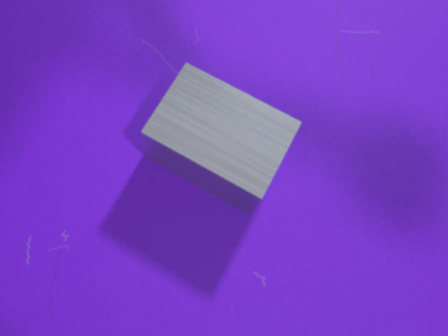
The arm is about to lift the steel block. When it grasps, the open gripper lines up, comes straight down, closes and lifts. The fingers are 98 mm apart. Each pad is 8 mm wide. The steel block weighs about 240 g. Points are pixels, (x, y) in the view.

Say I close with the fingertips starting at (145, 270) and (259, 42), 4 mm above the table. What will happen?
It's held firmly, and lifts cleanly.
